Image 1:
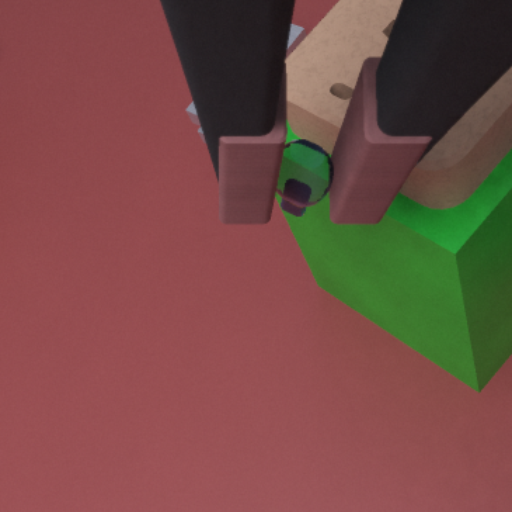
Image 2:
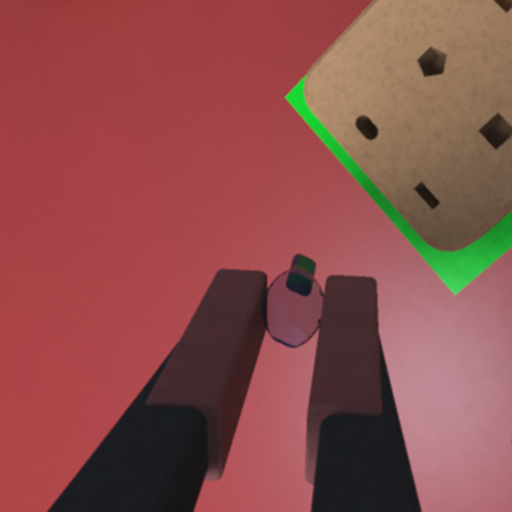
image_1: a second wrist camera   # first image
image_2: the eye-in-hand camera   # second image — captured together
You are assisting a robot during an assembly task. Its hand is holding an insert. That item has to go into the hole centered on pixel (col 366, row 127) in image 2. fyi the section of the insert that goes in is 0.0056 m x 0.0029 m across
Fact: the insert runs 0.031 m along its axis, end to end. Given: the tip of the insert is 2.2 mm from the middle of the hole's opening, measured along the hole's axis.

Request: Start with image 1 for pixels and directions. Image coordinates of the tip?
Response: (292, 208)
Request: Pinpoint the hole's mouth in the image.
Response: (341, 91)
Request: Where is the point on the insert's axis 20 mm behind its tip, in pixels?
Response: (301, 174)
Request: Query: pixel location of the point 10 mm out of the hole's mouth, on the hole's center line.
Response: (332, 60)
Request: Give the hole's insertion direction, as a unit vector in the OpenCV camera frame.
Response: [0.33, 0.40, 0.85]
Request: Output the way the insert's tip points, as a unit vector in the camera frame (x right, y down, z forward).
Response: [0.00, 0.15, 0.99]
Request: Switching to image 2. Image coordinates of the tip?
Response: (304, 261)
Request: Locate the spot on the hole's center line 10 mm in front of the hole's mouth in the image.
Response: (351, 122)
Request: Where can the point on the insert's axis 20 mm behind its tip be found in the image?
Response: (294, 305)
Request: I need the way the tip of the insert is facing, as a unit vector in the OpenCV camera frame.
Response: [-0.01, -0.33, 0.94]
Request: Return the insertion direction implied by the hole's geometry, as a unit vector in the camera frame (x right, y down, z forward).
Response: [0.30, -0.03, 0.95]
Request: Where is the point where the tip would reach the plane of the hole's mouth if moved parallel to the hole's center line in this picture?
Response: (308, 260)
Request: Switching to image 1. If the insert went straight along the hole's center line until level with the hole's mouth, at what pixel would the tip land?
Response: (295, 213)
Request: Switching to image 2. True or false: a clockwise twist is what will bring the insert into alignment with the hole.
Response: True
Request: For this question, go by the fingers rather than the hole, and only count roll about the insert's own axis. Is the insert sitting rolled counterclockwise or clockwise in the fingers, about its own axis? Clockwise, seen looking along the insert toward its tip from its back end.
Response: clockwise
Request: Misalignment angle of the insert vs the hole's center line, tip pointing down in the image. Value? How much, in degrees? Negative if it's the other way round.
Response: -18
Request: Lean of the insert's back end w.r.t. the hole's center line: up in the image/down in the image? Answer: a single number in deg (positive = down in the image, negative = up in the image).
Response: 18
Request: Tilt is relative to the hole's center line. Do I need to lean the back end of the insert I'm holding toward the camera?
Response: No.
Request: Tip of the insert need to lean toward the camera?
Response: Yes
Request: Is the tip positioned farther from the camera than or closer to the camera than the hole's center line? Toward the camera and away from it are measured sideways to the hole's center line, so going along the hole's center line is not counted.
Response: farther
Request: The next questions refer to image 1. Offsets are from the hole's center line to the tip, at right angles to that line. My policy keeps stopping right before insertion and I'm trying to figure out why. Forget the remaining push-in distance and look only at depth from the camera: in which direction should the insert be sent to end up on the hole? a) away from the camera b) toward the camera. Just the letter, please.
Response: a
